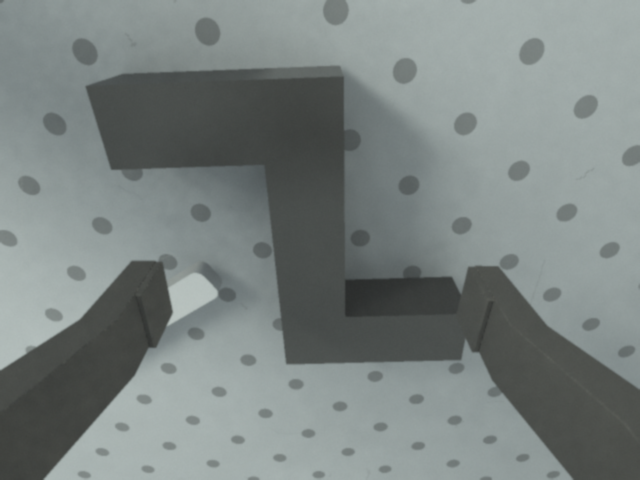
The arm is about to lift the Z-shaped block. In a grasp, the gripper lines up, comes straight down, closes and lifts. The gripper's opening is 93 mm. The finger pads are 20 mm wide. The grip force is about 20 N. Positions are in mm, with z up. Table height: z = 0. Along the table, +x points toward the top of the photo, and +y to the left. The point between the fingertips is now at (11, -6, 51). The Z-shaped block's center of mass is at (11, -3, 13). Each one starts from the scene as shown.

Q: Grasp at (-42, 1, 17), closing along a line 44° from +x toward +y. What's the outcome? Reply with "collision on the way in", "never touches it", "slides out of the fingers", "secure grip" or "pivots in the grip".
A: slides out of the fingers

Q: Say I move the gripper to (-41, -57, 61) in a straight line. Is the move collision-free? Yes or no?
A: Yes

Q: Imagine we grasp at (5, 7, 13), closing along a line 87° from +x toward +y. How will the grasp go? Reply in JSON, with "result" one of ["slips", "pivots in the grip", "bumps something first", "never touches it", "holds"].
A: {"result": "holds"}

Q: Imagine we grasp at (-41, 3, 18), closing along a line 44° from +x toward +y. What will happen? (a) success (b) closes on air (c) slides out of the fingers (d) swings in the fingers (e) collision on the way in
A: c

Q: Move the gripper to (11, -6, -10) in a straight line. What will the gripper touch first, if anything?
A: The table
